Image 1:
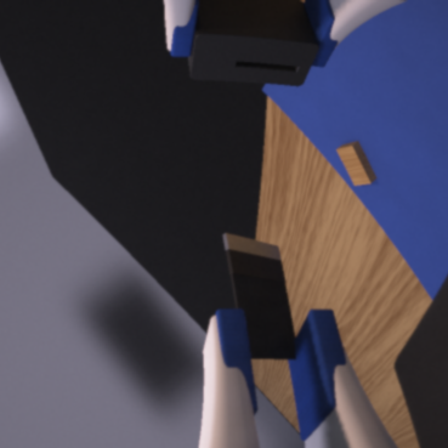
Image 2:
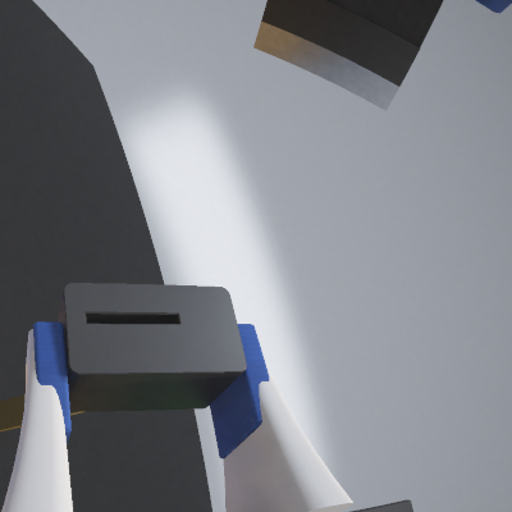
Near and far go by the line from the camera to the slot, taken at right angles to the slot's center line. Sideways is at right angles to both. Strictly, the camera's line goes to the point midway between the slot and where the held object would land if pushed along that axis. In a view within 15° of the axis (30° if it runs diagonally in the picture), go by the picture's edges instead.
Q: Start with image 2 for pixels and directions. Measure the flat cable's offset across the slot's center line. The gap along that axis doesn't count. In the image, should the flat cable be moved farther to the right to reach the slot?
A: No
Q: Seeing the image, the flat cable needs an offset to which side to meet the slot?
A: The left
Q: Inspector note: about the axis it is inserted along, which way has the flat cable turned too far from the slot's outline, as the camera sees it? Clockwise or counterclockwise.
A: clockwise
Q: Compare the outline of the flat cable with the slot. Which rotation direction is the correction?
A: Counterclockwise
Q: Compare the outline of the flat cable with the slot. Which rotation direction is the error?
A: Clockwise
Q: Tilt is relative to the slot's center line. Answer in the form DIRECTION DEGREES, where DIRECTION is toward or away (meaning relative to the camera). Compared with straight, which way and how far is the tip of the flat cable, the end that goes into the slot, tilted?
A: away 5
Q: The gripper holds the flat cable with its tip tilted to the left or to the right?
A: The tip is tilted to the right.
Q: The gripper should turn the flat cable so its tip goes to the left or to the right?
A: So the tip goes to the left.
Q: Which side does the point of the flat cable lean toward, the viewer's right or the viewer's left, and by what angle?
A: The viewer's right, 2°
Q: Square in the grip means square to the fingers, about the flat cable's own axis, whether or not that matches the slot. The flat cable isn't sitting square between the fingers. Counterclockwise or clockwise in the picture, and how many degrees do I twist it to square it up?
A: Counterclockwise, 30°
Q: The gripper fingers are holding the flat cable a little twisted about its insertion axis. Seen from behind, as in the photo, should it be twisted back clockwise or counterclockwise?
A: Counterclockwise
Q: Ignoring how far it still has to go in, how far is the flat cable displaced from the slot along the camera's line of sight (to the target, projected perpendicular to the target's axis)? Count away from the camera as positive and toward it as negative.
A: +7.2 mm
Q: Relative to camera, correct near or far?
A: Near
